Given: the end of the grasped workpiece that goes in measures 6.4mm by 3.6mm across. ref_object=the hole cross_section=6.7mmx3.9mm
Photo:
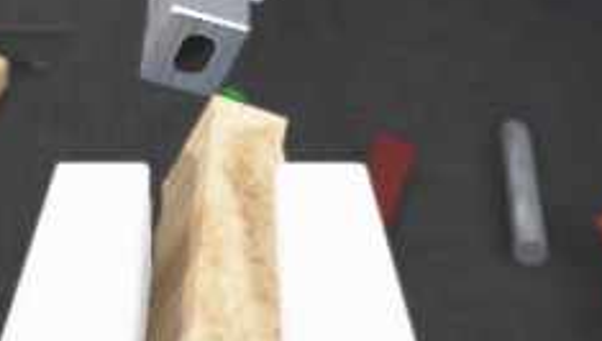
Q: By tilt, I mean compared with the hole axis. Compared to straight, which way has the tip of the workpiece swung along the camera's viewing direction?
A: Away from the camera
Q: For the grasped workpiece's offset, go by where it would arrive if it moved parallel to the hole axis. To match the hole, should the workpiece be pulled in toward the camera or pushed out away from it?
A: Pulled in
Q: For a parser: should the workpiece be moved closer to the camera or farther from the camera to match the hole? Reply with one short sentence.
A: It should be moved closer to the camera.
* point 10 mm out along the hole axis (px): (190, 119)
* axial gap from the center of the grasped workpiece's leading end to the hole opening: 0.62 cm
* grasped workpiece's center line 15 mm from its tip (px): (218, 211)
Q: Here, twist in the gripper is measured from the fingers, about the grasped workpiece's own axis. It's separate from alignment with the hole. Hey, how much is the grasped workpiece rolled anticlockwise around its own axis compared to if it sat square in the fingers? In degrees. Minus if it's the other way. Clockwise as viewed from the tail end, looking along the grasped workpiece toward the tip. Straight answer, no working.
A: -22
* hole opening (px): (193, 55)
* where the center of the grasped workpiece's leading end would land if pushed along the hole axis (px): (226, 66)
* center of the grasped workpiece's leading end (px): (226, 105)
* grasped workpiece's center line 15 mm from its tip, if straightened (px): (225, 217)
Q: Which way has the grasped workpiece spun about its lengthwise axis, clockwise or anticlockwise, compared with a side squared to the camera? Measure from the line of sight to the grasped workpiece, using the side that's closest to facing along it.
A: clockwise
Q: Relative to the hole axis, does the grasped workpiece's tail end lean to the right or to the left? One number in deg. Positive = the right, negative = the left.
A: -3
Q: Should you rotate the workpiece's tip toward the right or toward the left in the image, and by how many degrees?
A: Toward the left, 3°
